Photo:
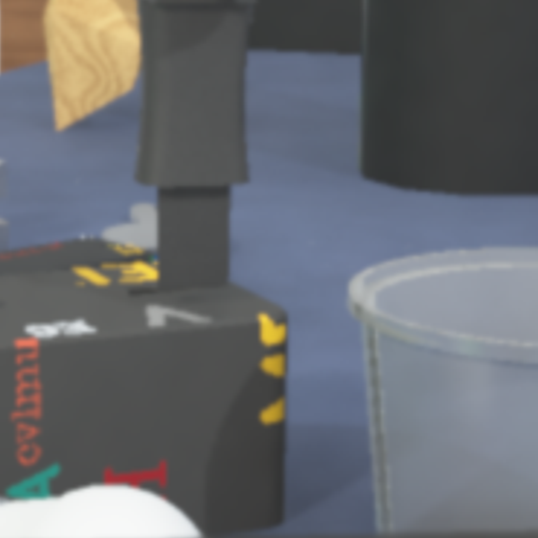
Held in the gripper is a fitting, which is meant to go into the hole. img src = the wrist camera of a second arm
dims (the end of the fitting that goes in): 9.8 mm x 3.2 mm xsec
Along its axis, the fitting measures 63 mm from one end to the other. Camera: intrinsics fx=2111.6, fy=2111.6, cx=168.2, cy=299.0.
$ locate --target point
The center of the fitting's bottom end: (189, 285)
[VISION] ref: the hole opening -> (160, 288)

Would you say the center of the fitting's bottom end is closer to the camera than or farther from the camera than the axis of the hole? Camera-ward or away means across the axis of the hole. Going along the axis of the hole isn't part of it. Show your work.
Tip at (189, 285), hole at (160, 288)
Gap along the axis ≈ 2.8 mm
Pushed straight in, it lands at (189, 306)
Its miss has a component of 17.7 px closer to the camera
Scale that way ≈ 1.72 px/mm
Offset = 17.7 / 1.72 = 10.3 mm
So: Closer
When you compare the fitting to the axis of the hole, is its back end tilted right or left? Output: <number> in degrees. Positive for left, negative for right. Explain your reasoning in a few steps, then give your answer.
Tip at (189, 285)
30 mm back along its center line: (193, 57)
If it were straight, that would be at (191, 58)
The difference has a component of 2.3 px right
At about 7.79 px/mm, that's 2.3 / 7.79 = 0.3 mm
Its back end leans asin(0.3 / 30) = 1° that way, so its tip points left
So: -1
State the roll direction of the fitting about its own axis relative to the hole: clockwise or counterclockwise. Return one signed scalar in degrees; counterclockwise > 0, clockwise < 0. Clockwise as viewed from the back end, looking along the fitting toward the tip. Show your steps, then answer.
Across its tip, its midline runs from (156, 287) to (222, 284)
Matched to the hole, that would run from (158, 288) to (220, 283)
So it's rolled about 10° clockwise
So: -10
